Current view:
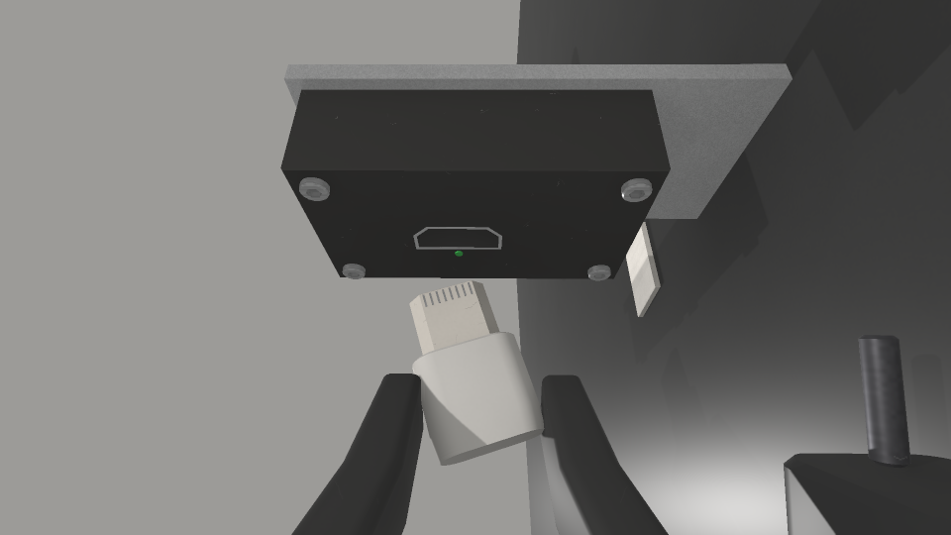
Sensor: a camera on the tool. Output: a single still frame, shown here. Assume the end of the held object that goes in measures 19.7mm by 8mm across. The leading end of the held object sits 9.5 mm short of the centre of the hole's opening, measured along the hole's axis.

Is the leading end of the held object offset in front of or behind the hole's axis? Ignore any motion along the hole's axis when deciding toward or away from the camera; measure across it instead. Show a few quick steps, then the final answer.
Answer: Leading end at (446, 294), hole at (457, 238)
Gap along the axis ≈ 9.5 mm
Pushed straight in, it lands at (447, 262)
Its miss has a component of 24.4 px away from the viewer
Scale that way ≈ 1.97 px/mm
Offset = 24.4 / 1.97 = 12.4 mm
=> Behind
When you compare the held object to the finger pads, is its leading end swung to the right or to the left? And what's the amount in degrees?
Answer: Left, 18°
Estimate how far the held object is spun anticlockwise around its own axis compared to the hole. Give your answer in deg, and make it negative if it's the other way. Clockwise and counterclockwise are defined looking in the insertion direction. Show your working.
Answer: Across its leading end, its midline runs from (409, 304) to (482, 284)
Matched to the hole, that would run from (409, 304) to (482, 284)
So it's rolled about 0°
=> 0
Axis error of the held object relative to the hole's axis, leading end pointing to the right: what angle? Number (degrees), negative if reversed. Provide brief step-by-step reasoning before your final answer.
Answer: Leading end at (446, 294)
30 mm back along its center line: (480, 404)
If it were straight, that would be at (441, 410)
The difference has a component of 39.0 px to the right
At about 4.32 px/mm, that's 39.0 / 4.32 = 9.0 mm
Its tail end leans asin(9.0 / 30) = 17° that way, so its leading end points to the left
=> -17
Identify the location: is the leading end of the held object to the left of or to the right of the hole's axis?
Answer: Left
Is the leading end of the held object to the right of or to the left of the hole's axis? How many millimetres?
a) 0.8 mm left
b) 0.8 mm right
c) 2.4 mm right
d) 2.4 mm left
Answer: d
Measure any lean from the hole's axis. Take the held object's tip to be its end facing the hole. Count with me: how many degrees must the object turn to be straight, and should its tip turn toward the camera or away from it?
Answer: 2 degrees, toward the camera.
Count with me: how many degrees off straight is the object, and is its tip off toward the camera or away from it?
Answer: 2 degrees, away from the camera.
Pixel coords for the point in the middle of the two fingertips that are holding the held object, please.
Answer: (481, 405)
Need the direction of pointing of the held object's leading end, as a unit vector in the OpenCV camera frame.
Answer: [-0.29, -0.83, 0.48]
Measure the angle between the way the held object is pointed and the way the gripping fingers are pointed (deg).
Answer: 44°
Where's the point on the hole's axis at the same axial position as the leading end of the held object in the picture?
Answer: (456, 271)
